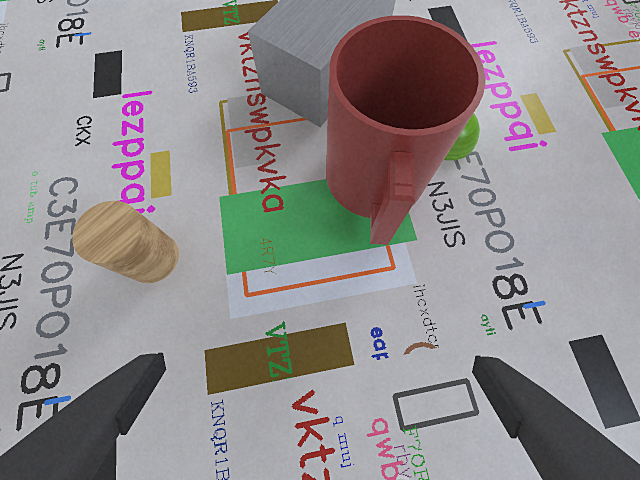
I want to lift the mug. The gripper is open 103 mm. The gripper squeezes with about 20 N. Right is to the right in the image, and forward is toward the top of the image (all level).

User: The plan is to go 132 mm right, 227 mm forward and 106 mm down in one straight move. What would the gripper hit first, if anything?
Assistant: The mug
